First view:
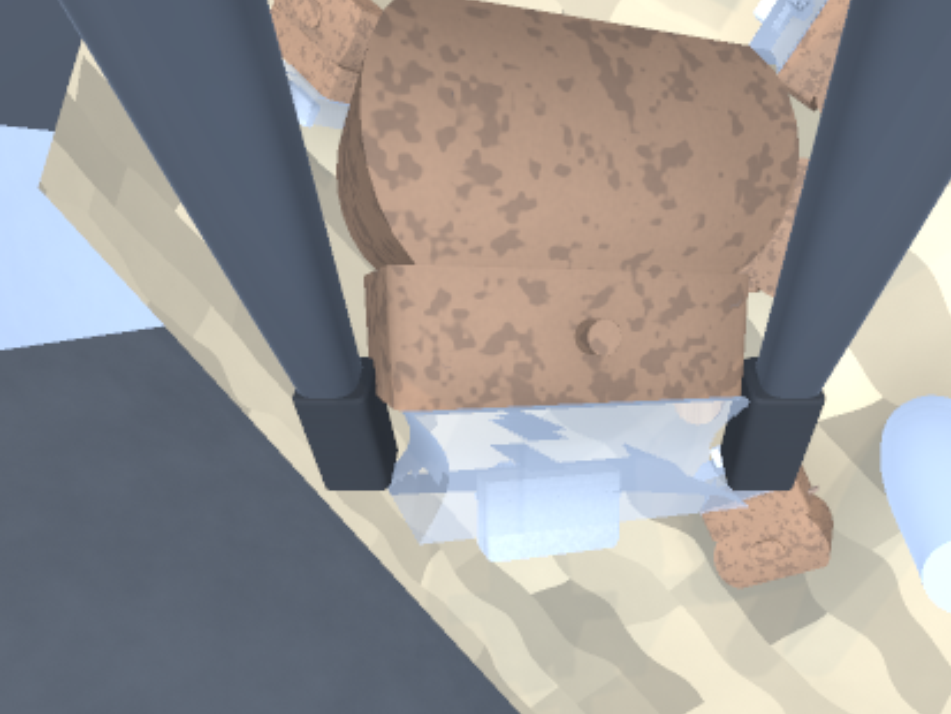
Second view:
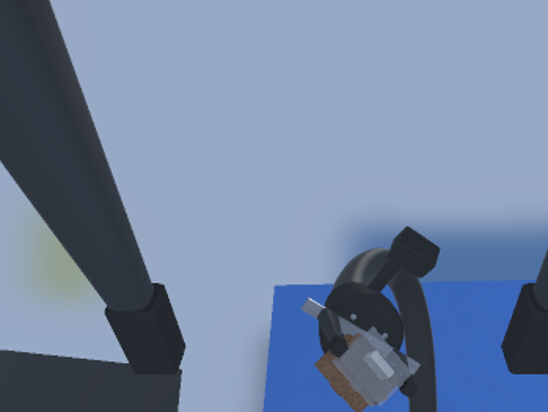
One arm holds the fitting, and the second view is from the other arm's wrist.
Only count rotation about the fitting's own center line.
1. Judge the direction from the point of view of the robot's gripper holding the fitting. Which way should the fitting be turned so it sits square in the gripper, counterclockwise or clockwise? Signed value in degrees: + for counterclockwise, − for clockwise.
-21
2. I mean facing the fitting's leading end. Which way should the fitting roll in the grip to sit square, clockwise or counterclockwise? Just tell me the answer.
Counterclockwise
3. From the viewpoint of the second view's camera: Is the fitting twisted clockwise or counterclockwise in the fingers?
Clockwise
